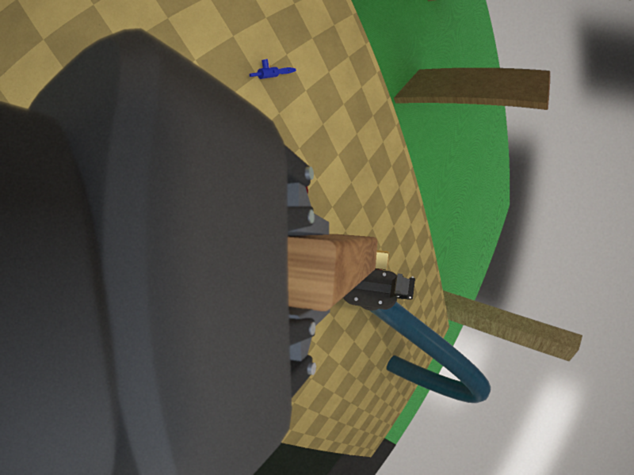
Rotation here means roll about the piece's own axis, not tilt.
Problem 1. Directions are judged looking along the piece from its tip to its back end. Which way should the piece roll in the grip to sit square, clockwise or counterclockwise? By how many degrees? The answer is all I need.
Clockwise, 6 degrees

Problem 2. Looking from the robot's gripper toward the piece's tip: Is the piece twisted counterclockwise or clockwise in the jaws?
Clockwise

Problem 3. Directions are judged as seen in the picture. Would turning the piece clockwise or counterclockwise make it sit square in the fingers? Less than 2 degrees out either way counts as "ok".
Counterclockwise
